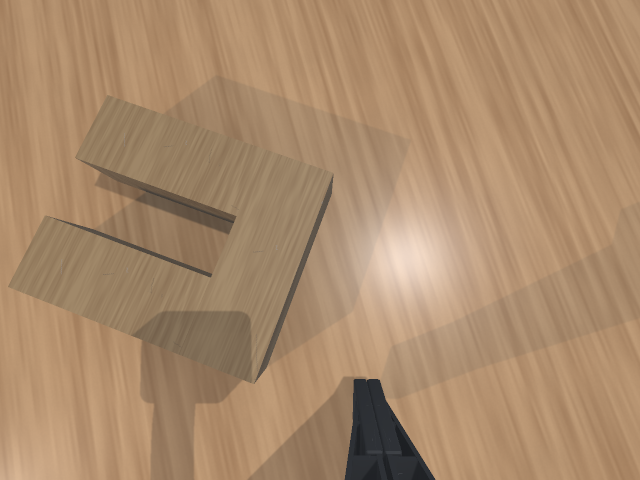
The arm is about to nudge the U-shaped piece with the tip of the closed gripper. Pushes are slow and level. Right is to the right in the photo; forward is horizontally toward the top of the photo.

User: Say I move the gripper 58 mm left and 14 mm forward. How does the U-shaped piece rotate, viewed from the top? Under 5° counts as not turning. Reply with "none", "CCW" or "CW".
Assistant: CW
